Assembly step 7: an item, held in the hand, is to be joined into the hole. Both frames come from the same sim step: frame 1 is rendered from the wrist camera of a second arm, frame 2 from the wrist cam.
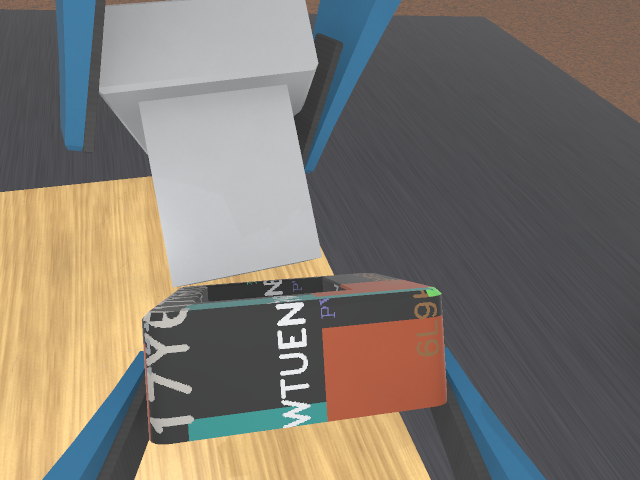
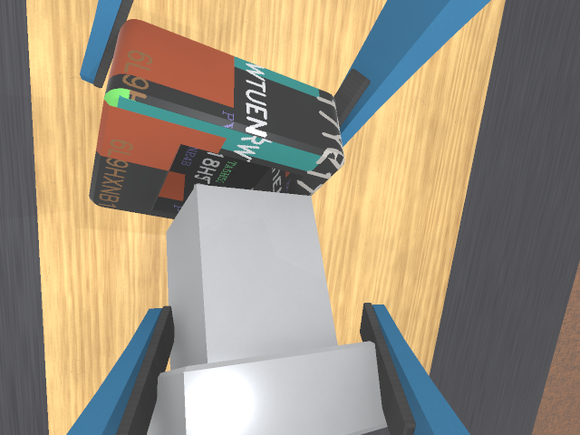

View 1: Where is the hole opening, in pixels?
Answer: [270, 287]
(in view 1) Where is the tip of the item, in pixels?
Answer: [249, 272]
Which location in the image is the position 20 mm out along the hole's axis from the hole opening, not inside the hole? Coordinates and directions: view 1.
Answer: [265, 209]
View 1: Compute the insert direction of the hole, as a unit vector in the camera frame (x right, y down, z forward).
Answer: [0.06, 1.00, 0.01]
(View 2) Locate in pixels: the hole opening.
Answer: [223, 194]
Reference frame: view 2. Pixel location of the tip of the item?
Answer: [235, 214]
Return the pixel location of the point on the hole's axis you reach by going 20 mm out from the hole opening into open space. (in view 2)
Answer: [222, 257]
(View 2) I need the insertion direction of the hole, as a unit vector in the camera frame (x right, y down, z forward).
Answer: [-0.07, -0.88, 0.48]
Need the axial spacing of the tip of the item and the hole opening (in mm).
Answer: 4.0 mm
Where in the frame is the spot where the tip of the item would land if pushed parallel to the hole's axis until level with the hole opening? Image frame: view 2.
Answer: [235, 203]
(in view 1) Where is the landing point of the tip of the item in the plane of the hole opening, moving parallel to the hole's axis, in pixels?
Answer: [250, 287]
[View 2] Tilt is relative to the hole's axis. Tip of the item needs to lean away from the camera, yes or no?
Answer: Yes
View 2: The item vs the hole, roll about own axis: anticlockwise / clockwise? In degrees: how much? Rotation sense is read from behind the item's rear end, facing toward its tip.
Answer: 0°
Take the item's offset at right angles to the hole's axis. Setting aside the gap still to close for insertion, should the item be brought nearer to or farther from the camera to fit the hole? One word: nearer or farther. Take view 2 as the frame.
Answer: nearer
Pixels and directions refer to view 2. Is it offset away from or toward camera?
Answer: Away
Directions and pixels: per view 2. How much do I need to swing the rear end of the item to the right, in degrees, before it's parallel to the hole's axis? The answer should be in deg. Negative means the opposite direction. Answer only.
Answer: -5
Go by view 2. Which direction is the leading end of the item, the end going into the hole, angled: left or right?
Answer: left
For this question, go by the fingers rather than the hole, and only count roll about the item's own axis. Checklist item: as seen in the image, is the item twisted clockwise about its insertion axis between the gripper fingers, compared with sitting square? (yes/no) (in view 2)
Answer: Yes
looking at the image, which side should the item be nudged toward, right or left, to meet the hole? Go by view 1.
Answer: right
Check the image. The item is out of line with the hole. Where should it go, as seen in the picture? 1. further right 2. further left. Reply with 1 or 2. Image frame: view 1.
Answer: 1
